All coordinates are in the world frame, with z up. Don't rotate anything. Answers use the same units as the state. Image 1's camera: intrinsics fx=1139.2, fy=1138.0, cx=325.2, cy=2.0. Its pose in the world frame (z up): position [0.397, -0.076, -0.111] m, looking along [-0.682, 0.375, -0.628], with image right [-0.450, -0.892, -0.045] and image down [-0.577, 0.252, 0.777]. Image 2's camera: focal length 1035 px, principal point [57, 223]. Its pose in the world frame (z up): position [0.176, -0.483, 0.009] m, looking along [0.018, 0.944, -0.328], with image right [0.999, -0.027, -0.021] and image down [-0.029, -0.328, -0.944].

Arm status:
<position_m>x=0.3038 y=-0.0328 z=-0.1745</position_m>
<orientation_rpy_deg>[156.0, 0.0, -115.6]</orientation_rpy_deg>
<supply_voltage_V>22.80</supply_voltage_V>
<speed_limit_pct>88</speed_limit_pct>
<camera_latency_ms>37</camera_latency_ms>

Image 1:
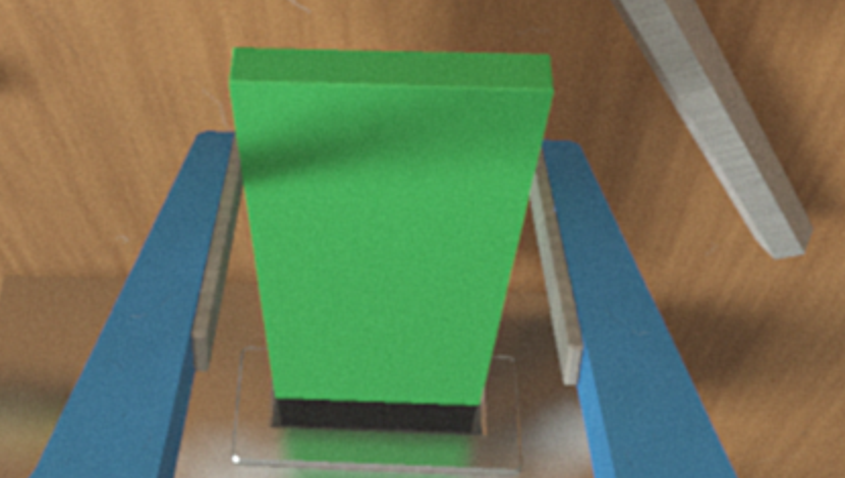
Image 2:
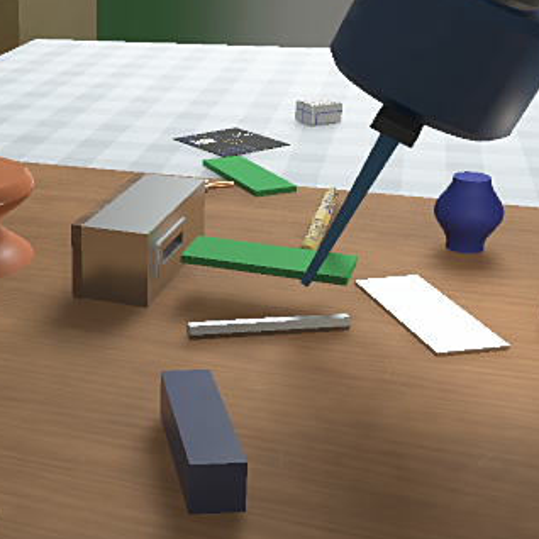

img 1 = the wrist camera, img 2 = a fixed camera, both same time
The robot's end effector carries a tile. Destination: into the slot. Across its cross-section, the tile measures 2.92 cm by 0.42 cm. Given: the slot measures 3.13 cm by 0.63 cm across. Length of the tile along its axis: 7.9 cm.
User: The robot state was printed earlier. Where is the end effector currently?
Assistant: x=0.3038 y=-0.0328 z=-0.1745
